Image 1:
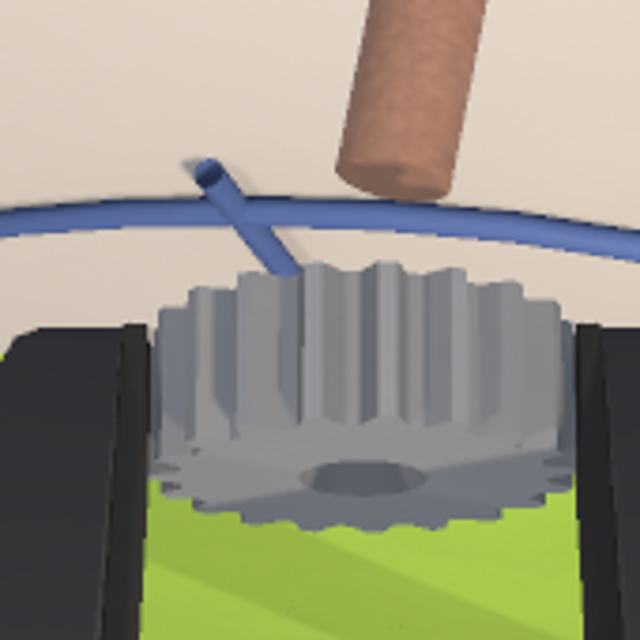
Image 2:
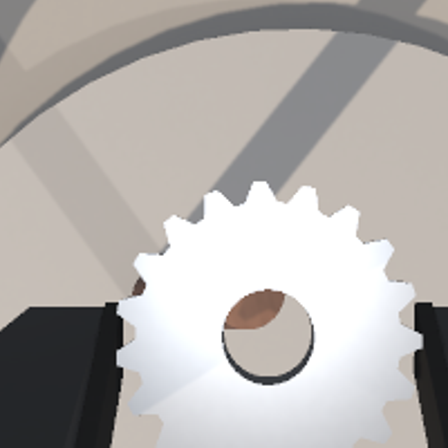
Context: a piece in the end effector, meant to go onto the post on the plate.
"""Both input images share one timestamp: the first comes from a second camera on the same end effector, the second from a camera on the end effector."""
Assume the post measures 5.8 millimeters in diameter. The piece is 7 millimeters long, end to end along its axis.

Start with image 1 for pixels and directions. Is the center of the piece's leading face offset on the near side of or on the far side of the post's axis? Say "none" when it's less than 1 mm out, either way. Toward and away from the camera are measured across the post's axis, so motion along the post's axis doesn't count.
Near side
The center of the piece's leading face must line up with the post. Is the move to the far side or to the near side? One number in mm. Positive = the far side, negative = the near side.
2.9
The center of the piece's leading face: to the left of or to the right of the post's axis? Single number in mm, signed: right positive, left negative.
0.0
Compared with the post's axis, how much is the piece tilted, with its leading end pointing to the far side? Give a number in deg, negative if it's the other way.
3
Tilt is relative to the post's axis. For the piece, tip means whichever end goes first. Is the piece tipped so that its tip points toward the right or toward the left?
Its tip points toward the left.
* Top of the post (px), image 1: [392, 179]
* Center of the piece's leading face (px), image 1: [363, 333]
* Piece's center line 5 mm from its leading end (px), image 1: [363, 434]
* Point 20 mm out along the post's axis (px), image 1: [315, 570]
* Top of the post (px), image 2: [247, 289]
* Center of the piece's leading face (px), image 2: [267, 331]
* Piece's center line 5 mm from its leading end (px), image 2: [268, 335]
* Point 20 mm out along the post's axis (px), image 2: [304, 285]
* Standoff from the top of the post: 8.9 mm
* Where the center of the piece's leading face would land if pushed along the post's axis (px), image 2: [244, 330]
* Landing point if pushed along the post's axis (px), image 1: [397, 159]
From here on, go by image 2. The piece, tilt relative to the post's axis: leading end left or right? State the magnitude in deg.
11 degrees right
